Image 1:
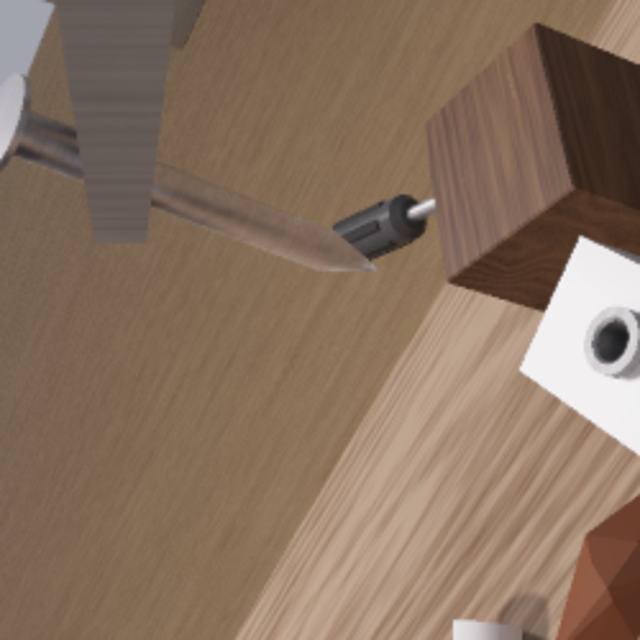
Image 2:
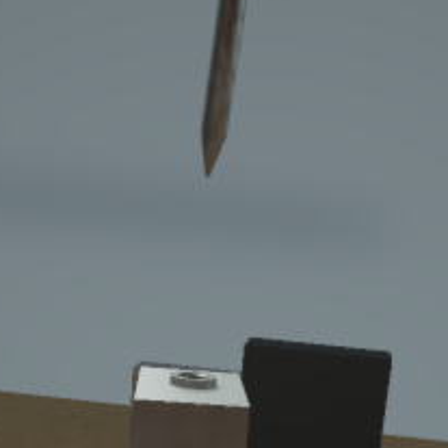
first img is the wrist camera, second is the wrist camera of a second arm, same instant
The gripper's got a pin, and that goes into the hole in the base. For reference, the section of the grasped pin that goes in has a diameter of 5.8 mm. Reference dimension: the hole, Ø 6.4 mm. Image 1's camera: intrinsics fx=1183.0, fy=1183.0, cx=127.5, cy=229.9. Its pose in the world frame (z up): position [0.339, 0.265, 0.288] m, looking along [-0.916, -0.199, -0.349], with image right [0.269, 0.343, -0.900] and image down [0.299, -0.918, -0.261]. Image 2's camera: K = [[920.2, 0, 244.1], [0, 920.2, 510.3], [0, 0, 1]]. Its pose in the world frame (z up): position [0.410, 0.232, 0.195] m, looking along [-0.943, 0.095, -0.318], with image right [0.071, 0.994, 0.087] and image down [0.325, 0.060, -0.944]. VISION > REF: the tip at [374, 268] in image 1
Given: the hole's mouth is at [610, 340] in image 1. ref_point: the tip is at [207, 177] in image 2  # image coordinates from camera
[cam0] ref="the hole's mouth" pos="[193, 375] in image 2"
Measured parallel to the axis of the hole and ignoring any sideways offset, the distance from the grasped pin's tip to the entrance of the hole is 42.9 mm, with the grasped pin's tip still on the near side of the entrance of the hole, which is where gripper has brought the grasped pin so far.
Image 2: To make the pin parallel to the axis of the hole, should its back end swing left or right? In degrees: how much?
left, 4°

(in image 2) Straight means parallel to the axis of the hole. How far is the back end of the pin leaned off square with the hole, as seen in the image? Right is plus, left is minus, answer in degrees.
4°

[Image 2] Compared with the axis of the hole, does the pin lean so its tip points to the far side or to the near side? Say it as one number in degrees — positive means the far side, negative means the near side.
3

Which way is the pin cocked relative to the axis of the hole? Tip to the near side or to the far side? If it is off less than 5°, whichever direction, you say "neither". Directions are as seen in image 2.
neither
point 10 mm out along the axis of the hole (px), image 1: [558, 324]
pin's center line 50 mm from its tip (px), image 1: [54, 145]
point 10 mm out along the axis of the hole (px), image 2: [196, 331]
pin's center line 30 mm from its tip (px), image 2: [229, 22]
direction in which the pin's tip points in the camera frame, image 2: [-0.16, 0.92, 0.37]
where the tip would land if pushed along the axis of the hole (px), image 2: [193, 375]
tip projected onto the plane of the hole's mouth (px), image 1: [610, 340]

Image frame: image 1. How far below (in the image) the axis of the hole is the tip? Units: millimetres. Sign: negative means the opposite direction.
0.0

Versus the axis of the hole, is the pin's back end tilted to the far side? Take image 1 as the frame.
no

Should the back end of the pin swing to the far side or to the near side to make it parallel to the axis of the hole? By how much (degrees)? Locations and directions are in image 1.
far side, 4°
